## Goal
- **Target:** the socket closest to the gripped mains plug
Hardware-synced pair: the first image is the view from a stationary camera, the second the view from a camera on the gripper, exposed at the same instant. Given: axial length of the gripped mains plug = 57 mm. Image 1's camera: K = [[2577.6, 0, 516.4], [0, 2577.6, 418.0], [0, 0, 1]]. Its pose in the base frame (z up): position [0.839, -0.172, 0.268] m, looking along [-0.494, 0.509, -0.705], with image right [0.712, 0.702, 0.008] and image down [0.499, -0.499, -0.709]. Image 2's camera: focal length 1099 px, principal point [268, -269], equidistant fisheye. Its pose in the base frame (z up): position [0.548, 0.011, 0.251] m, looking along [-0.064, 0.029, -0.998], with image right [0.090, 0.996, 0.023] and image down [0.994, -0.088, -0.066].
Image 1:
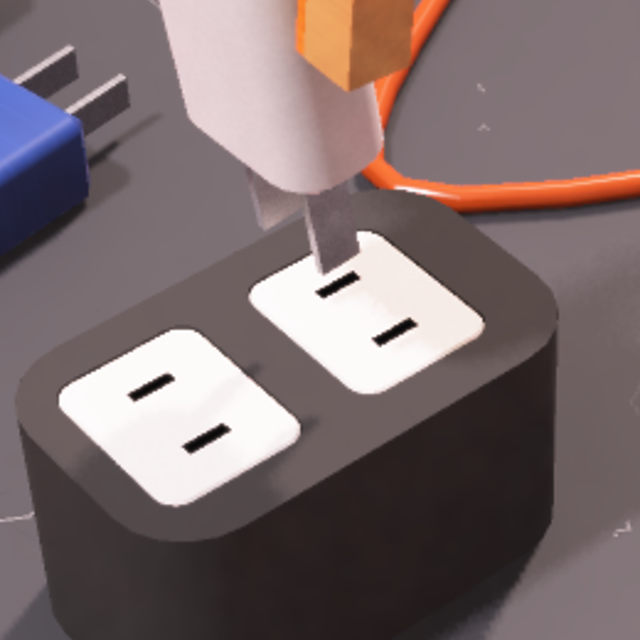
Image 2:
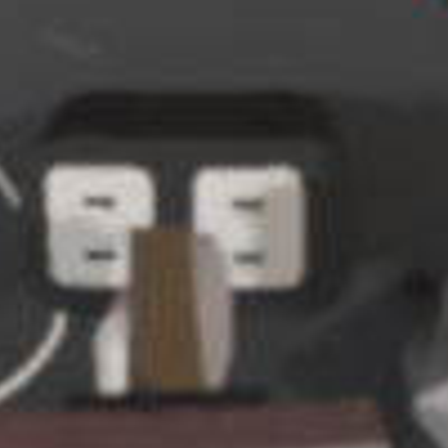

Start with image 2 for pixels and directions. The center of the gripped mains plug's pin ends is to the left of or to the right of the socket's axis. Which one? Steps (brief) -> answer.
Tip at [203, 265], socket at [248, 230]
Gap along the axis ≈ 17.8 mm
Pushed straight in, it lands at [206, 232]
Its miss has a component of 42.4 px to the left
Scale that way ≈ 4.68 px/mm
Offset = 42.4 / 4.68 = 9.1 mm
Answer: left

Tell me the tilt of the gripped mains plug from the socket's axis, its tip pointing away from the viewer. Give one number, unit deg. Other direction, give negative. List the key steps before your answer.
Tip at [203, 265]
10 mm back along its center line: [195, 284]
If it were straight, that would be at [201, 285]
The difference has a component of 1.3 px toward the viewer
At about 4.57 px/mm, that's 1.3 / 4.57 = 0.3 mm
Its back end leans asin(0.3 / 10) = 2° that way, so its tip points away from the viewer
Answer: +2

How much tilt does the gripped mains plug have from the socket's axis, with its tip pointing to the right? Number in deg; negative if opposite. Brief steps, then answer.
Tip at [203, 265]
10 mm back along its center line: [195, 284]
If it were straight, that would be at [201, 285]
The difference has a component of 6.0 px to the left
At about 5.27 px/mm, that's 6.0 / 5.27 = 1.1 mm
Its back end leans asin(1.1 / 10) = 6° that way, so its tip points to the right
Answer: +6
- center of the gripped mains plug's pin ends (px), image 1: [309, 240]
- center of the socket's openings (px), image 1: [366, 308]
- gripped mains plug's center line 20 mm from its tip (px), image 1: [284, 127]
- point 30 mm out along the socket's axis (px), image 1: [358, 138]
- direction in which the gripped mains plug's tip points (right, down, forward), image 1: [0.10, 0.67, 0.74]
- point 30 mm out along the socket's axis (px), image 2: [249, 288]
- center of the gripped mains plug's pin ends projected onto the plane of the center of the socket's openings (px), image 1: [316, 339]

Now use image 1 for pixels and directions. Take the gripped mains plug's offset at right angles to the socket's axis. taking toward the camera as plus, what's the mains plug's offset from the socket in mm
+5.7 mm

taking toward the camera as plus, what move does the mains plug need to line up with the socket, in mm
-5.7 mm
